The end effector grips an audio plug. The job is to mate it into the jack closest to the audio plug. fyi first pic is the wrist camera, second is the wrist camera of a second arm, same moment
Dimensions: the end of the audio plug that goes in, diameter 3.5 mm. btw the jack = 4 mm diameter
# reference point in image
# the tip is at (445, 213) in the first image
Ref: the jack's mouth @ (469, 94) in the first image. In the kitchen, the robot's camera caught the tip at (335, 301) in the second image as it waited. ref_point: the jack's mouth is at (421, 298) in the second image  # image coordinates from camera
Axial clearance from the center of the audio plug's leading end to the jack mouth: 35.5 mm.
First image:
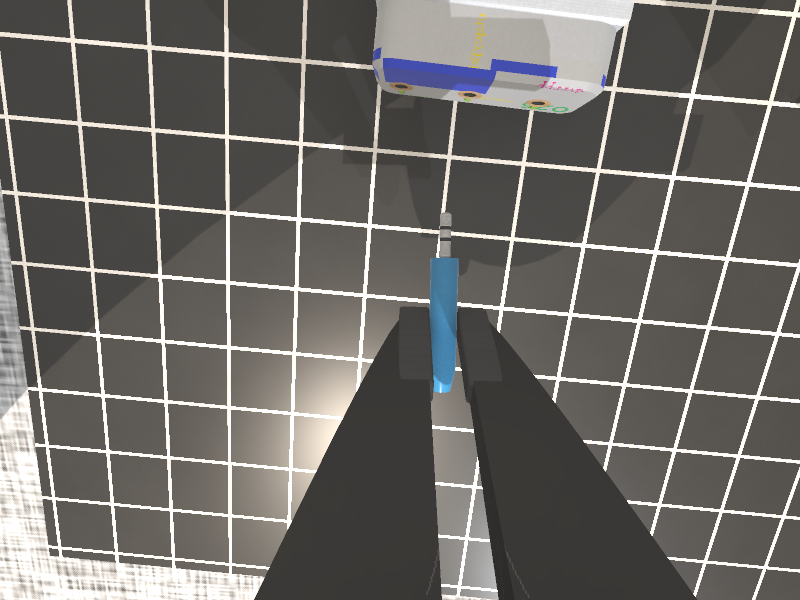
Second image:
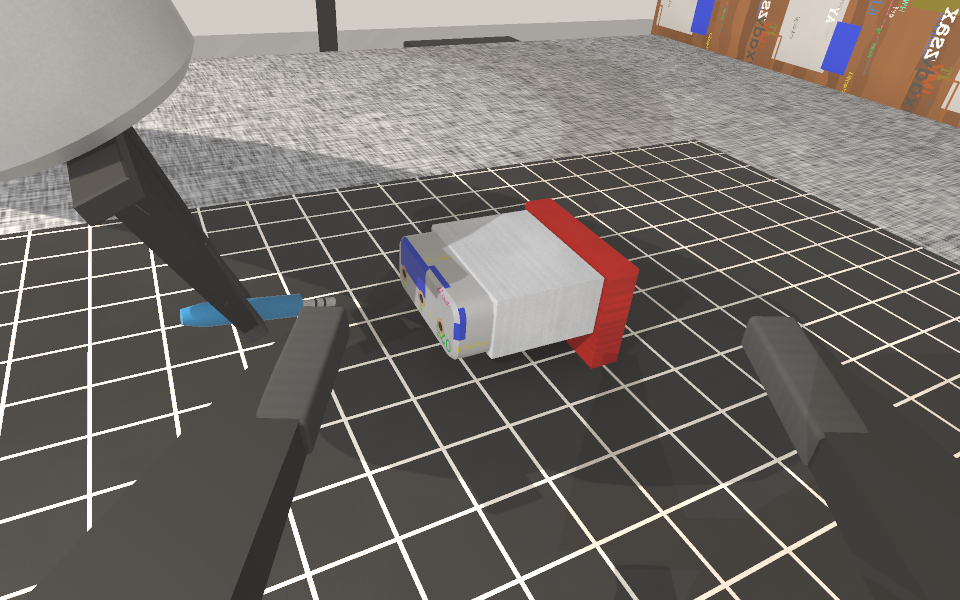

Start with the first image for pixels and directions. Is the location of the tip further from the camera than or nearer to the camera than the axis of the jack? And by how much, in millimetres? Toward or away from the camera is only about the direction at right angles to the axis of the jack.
5.6 mm nearer
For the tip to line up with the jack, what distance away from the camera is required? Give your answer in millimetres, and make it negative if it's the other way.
5.6
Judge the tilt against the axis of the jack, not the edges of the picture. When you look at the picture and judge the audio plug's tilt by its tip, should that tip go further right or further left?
The tip should go further right.
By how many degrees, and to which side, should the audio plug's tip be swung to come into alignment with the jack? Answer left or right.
7 degrees, right
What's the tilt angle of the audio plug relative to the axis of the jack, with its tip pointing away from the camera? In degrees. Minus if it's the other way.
10
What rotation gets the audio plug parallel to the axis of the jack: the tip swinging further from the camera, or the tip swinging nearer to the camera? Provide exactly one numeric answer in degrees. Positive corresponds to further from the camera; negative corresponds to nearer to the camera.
-10
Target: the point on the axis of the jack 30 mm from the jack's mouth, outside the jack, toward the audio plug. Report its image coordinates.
(454, 196)
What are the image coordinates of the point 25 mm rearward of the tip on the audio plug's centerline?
(443, 293)
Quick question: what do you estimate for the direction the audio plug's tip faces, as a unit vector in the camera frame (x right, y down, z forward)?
[0.02, -1.00, -0.04]
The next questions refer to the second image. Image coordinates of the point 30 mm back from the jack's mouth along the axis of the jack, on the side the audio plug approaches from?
(351, 312)
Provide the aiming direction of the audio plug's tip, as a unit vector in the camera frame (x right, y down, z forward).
[0.83, -0.10, 0.55]
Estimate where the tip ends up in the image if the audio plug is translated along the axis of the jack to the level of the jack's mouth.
(419, 284)
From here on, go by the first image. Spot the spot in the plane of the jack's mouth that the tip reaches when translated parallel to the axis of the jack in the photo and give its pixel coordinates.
(463, 88)
